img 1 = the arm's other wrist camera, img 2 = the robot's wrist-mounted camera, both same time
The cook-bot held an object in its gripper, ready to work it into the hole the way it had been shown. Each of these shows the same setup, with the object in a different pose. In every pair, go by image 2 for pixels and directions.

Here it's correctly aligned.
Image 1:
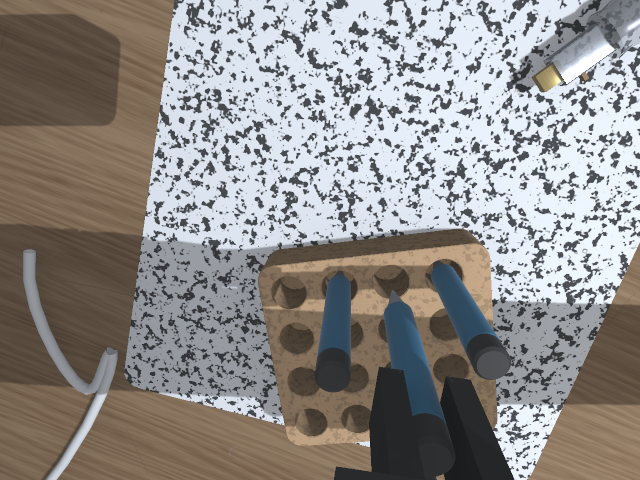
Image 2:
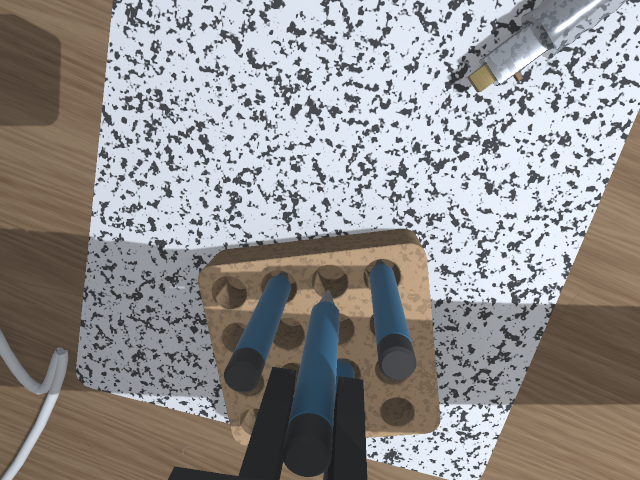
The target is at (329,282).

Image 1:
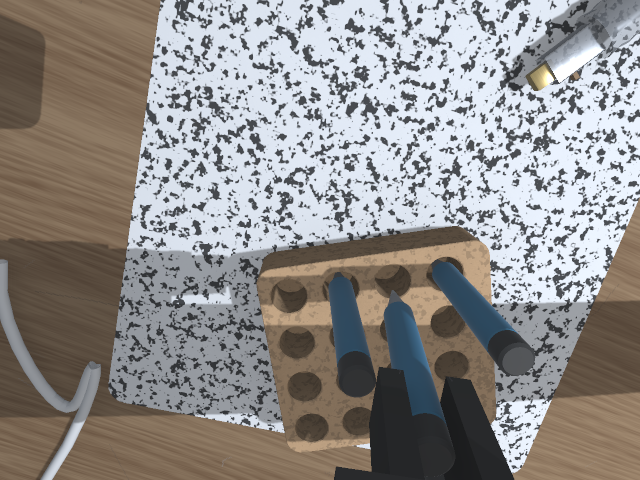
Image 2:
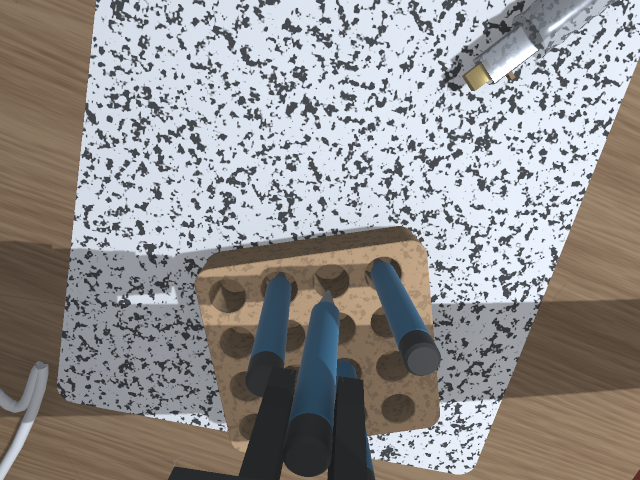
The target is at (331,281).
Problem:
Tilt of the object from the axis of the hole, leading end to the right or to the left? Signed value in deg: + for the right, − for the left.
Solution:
5

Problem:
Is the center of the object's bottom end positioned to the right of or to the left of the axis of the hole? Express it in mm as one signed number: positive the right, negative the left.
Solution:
-2

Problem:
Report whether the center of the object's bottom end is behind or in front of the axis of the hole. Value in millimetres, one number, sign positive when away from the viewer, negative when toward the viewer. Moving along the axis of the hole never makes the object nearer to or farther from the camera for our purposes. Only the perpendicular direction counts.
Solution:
1
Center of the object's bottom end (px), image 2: (328,291)
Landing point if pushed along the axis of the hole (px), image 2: (327,283)

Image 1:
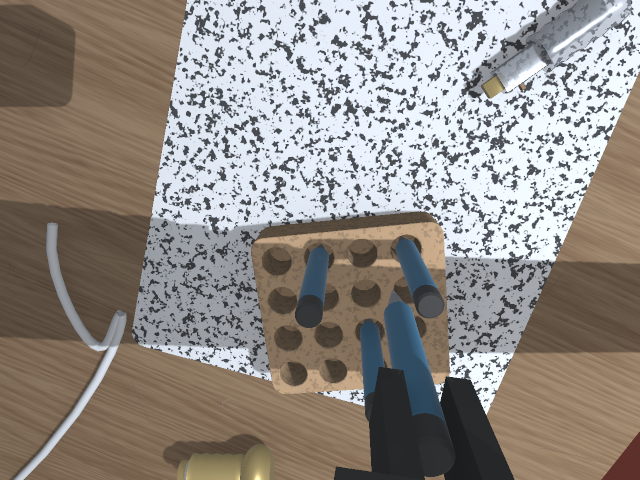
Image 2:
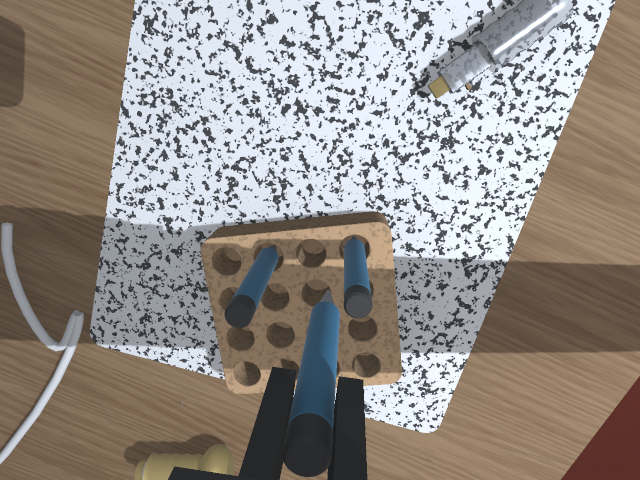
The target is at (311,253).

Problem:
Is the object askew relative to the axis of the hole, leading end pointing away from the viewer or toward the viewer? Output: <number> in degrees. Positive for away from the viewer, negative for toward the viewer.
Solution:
0

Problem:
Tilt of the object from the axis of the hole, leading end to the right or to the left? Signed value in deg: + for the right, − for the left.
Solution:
1

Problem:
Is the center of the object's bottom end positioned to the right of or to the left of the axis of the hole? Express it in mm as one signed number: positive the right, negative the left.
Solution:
12

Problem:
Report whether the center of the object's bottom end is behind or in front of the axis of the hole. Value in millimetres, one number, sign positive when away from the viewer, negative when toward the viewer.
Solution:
-2
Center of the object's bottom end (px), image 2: (328,291)
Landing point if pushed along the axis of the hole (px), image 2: (331,253)
